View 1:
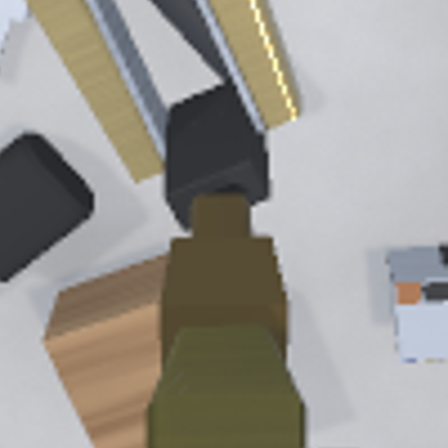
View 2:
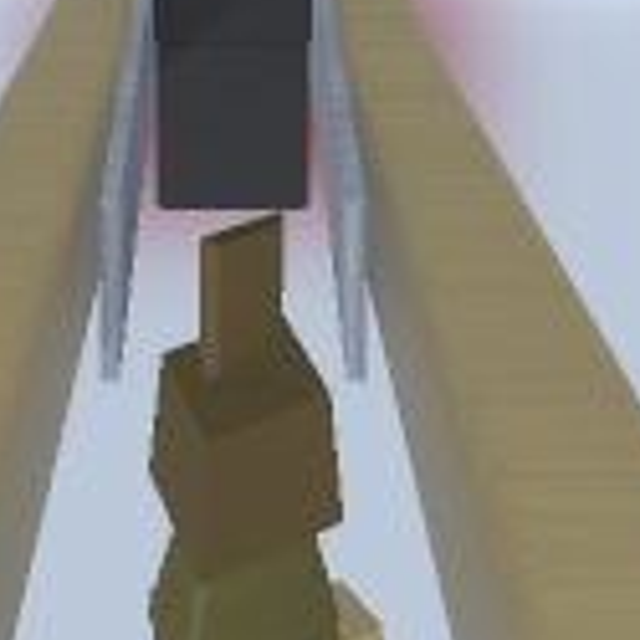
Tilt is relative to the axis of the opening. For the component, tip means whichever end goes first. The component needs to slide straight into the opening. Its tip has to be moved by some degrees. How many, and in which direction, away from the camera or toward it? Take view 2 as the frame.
2 degrees, away from the camera.

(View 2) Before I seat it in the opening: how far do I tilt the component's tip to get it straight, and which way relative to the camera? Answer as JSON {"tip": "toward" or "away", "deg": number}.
{"tip": "away", "deg": 2}

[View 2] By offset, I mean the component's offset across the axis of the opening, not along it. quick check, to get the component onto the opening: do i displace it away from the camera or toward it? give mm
away from the camera, 1.4 mm

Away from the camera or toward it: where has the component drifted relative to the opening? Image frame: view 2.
Toward it

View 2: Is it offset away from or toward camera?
Toward

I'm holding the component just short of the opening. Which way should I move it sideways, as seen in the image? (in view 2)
Left.

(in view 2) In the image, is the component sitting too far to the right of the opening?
Yes

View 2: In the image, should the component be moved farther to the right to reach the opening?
No
